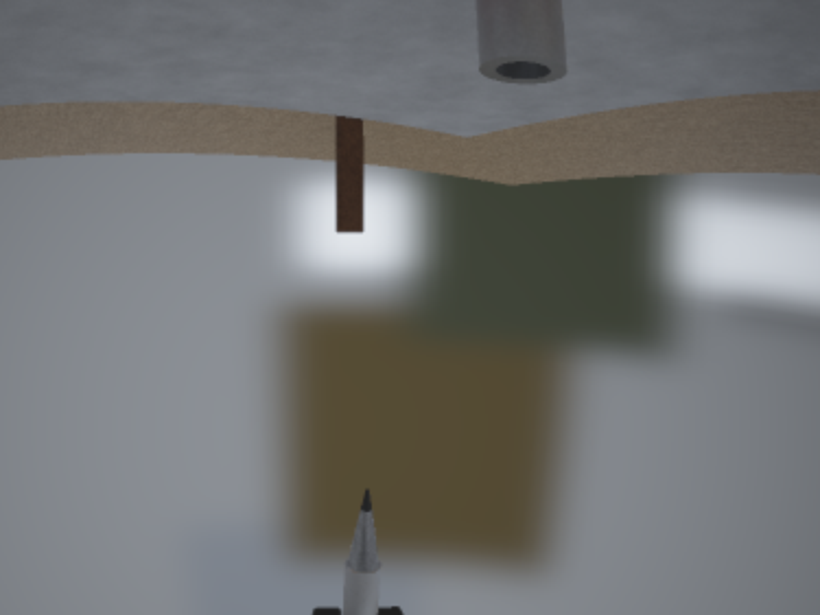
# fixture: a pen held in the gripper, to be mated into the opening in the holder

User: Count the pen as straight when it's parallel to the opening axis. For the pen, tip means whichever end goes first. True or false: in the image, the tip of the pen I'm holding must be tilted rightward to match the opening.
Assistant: False
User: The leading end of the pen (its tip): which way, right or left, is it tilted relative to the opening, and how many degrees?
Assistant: Right, 2°
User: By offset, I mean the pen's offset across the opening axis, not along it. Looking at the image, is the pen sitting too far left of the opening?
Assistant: Yes
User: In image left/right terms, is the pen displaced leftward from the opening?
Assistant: Yes
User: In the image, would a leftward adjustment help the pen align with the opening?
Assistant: No
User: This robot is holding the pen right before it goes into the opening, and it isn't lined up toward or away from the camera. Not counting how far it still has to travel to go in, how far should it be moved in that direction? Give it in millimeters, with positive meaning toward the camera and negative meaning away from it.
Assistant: -11.9 mm
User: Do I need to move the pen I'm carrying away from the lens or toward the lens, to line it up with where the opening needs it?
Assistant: I need to move it away from the lens.
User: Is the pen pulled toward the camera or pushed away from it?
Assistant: pulled
